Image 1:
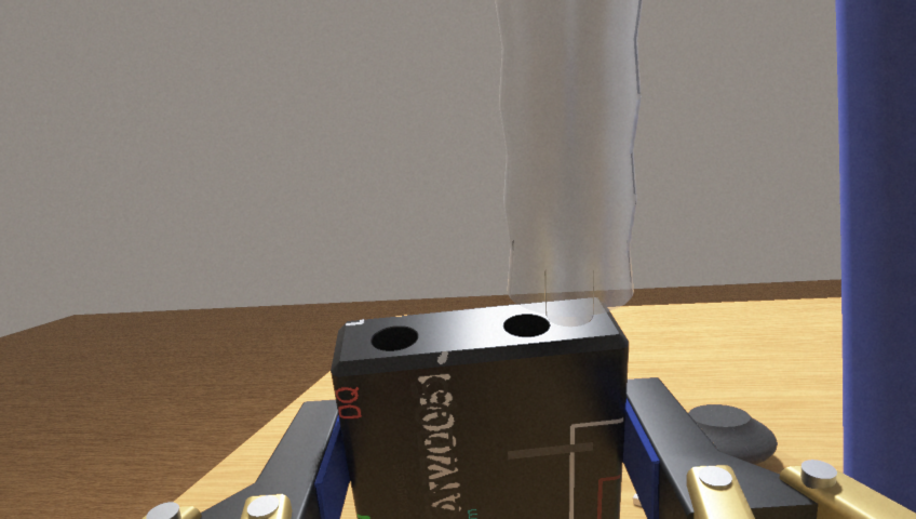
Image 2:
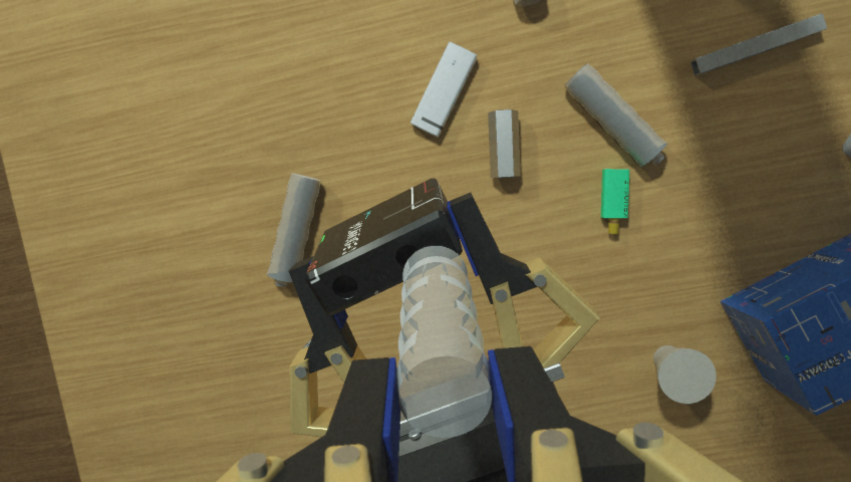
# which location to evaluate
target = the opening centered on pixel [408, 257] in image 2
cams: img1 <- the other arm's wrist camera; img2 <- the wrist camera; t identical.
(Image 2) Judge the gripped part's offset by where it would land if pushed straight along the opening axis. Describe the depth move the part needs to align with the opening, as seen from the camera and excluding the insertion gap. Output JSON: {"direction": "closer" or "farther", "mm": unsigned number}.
{"direction": "closer", "mm": 3.6}
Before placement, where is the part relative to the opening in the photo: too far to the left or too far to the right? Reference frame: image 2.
It's too far to the right.
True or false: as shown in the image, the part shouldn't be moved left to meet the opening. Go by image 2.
False
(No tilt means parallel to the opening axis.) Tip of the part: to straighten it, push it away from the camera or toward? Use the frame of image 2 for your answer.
Toward
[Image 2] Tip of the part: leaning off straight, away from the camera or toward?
Away
